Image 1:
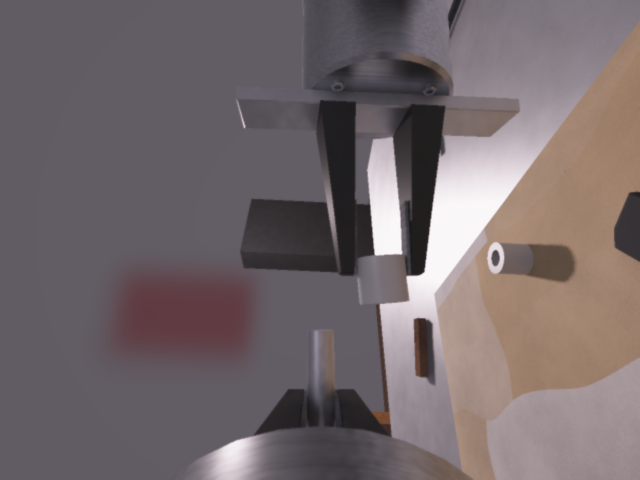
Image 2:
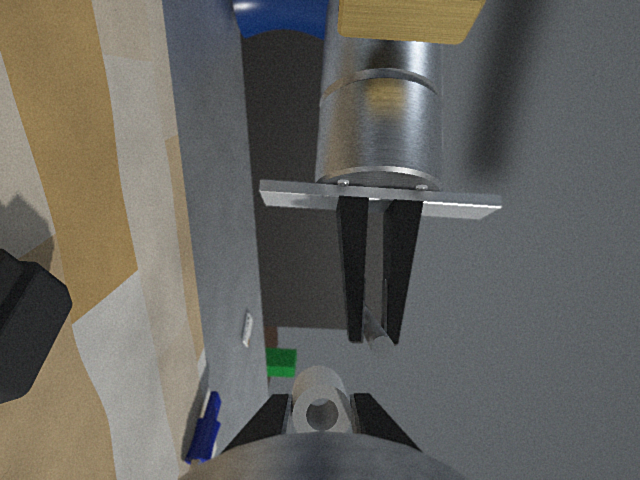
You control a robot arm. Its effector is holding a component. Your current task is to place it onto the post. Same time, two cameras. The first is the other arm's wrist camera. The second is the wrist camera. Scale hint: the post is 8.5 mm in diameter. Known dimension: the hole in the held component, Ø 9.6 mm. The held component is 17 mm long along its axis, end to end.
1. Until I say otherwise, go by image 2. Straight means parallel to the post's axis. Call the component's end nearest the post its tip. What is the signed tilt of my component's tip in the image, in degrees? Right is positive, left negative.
-4°

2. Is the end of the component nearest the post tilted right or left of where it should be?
left

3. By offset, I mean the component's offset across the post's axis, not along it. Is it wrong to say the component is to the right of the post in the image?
Yes

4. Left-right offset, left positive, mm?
26.3 mm

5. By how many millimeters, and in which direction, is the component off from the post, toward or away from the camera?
5.5 mm away from the camera
